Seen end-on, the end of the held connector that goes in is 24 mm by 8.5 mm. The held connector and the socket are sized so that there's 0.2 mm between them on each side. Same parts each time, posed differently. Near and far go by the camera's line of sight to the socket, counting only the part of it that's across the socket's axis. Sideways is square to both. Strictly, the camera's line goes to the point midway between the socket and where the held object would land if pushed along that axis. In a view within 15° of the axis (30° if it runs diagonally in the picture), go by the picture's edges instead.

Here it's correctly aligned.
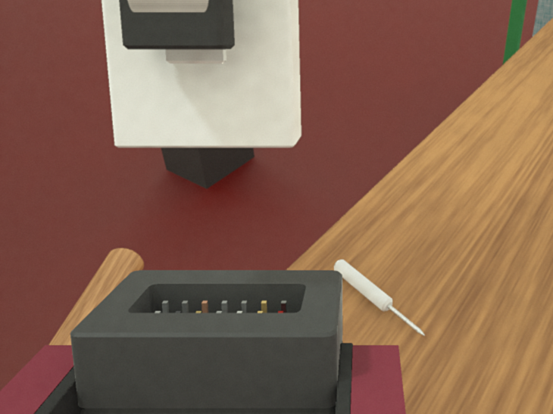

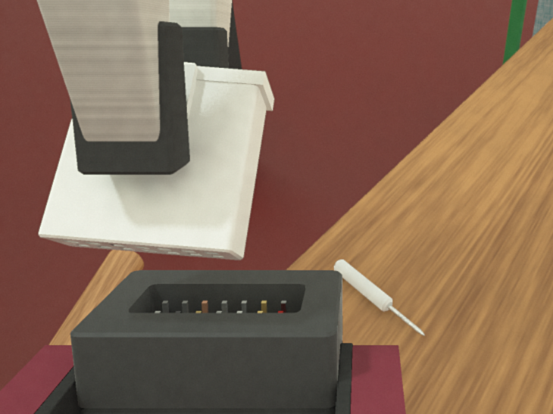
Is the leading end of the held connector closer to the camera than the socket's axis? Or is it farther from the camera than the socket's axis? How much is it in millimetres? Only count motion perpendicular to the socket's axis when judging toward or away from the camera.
5.1 mm closer
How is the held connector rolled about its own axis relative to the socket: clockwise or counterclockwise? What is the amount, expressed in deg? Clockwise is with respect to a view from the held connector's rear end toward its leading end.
0°
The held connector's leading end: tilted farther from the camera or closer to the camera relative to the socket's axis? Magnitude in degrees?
28° closer
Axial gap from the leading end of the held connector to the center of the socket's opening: 10.9 mm

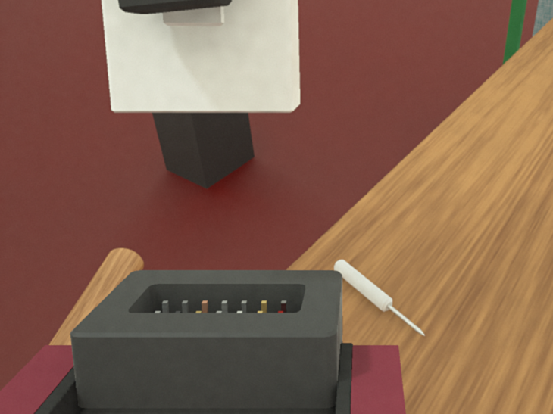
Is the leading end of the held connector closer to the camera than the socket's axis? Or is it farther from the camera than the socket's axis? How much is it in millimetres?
0.1 mm farther
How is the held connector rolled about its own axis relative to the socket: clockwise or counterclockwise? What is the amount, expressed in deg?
0°
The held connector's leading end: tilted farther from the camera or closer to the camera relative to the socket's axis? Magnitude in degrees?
0°
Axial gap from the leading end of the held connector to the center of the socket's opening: 28.2 mm
